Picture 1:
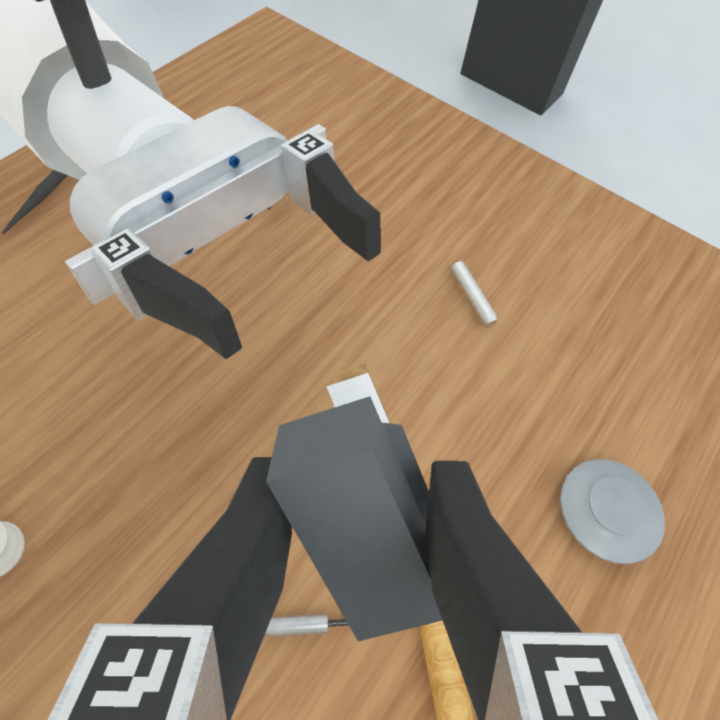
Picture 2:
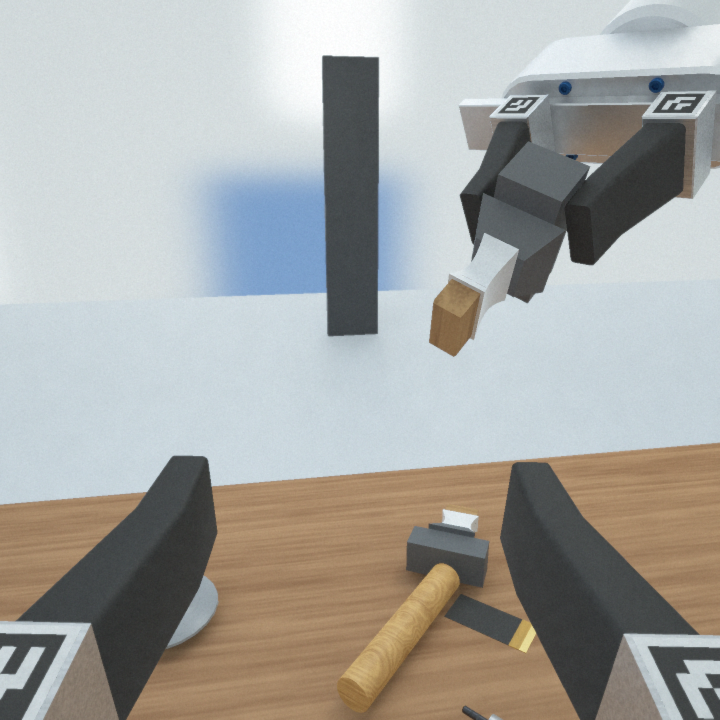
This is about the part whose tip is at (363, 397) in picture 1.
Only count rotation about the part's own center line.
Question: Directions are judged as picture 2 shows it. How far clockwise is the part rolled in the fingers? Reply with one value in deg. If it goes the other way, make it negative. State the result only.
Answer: 21.5

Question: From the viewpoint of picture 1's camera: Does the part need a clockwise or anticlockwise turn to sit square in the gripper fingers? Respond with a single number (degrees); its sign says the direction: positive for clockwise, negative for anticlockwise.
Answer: 21.5

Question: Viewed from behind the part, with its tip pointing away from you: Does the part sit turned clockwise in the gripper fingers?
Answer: No

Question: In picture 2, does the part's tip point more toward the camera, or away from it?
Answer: Toward
